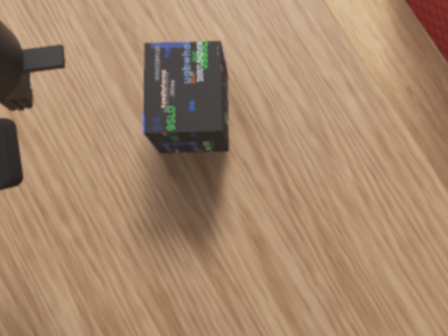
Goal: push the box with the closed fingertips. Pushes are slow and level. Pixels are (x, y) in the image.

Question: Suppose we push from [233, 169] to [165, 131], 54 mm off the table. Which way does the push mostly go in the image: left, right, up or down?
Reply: left

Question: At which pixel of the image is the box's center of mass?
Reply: [188, 99]

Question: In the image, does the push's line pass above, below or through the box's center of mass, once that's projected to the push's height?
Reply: Below it

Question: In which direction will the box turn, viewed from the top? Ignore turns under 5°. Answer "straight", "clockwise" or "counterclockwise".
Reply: clockwise
